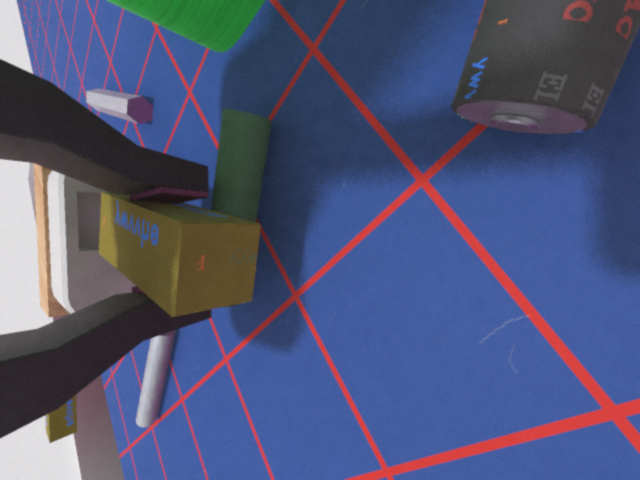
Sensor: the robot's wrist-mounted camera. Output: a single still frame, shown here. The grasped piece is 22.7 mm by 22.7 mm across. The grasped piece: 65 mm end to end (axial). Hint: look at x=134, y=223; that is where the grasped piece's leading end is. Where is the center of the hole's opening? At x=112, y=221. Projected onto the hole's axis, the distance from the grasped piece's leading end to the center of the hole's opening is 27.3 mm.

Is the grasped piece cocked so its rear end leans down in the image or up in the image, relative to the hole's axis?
Down

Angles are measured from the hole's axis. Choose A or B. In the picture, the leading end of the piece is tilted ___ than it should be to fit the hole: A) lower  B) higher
B

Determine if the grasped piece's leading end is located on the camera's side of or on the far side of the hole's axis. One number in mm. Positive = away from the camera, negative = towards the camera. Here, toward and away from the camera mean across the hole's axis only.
0
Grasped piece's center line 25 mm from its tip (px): x=159, y=236
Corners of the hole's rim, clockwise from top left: x=76, y=191, x=143, y=195, x=143, y=247, x=78, y=251
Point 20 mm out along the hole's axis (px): x=128, y=223
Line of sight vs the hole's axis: 15°
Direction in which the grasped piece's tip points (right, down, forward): [-0.74, -0.20, 0.64]
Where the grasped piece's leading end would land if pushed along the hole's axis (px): x=112, y=221
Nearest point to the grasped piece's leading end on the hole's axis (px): x=135, y=224
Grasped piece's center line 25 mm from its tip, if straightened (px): x=161, y=227
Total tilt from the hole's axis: 7°
